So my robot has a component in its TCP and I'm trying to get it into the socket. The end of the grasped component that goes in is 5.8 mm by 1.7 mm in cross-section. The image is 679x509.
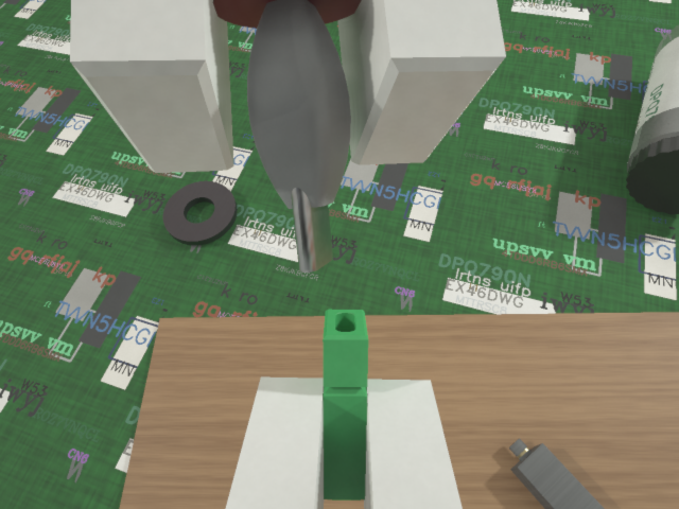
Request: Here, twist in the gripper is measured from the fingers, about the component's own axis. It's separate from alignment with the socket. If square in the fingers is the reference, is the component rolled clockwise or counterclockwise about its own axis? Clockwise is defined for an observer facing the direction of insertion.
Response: Clockwise

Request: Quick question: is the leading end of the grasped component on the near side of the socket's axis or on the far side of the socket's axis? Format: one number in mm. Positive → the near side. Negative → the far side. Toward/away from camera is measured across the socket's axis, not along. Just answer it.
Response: +13.7

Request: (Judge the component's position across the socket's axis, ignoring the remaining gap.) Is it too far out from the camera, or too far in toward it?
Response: Too far in toward the camera, 13.7 mm.

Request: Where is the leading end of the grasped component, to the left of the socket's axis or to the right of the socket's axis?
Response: Left

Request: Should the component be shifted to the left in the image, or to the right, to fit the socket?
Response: It should be shifted to the right.

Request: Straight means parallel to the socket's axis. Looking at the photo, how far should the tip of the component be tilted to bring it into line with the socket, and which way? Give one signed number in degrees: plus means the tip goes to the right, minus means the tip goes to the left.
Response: -5°

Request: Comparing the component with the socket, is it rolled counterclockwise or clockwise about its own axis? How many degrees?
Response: 18 degrees clockwise

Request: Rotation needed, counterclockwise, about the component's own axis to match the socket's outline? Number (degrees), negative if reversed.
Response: +18

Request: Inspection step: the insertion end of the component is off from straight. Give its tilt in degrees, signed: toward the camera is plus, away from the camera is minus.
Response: 2°

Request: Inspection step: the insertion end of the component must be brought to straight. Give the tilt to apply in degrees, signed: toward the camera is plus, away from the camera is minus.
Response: -2°
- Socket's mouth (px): (345, 321)
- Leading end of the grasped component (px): (316, 265)
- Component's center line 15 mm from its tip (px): (300, 97)
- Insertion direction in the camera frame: [0.00, 0.97, 0.24]
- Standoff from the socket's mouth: 11.1 mm
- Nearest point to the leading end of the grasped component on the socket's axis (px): (345, 236)
